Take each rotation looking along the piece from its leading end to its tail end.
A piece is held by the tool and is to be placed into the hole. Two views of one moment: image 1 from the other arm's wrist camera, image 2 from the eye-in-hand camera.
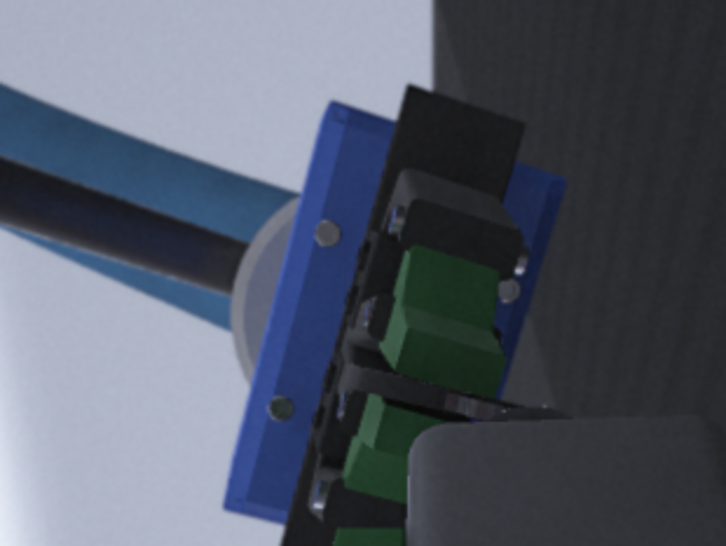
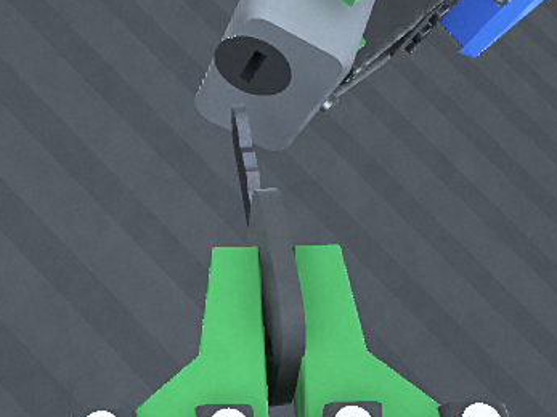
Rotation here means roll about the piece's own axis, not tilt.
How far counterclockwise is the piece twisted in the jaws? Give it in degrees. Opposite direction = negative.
2.5
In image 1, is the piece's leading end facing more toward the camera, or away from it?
Toward
